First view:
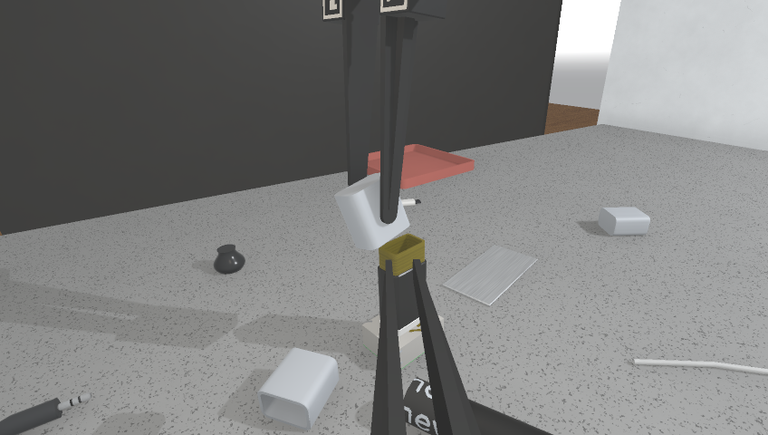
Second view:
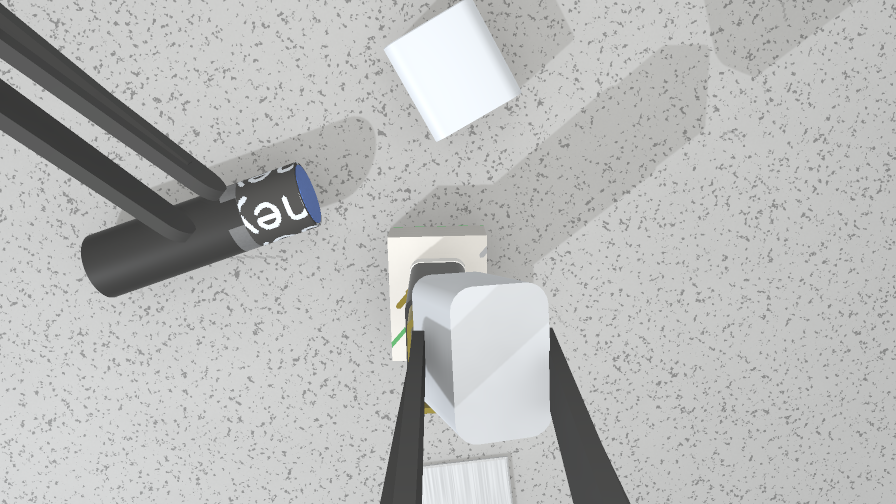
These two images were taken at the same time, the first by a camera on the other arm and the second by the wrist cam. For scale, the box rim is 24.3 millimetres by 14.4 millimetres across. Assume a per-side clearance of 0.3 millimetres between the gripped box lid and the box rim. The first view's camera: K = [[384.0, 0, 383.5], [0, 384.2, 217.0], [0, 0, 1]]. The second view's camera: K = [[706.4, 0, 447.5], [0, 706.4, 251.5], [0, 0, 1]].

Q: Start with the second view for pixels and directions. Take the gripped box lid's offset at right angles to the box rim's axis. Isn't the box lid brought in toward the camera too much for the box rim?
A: Yes
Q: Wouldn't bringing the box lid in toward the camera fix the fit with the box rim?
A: No
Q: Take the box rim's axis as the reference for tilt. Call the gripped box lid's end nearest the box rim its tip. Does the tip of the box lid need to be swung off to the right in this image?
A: Yes.
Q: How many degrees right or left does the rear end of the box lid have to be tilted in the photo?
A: 15° left.
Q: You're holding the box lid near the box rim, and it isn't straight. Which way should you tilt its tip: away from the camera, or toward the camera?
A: toward
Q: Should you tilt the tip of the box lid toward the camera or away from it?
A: toward
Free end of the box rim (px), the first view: [401, 243]
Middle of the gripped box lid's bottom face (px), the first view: [383, 235]
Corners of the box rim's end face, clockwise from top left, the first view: [376, 247], [408, 232], [426, 240], [394, 256]
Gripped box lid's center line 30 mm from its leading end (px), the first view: [363, 185]
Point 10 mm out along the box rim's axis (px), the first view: [401, 227]
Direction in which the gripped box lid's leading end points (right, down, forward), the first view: [0.34, 0.89, 0.31]
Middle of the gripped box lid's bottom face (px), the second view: [455, 337]
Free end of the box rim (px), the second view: [438, 366]
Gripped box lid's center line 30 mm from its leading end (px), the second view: [501, 362]
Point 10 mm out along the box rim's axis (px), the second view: [438, 383]
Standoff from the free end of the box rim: 7.2 mm
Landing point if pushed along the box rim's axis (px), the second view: [454, 326]
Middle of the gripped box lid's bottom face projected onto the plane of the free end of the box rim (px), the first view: [383, 247]
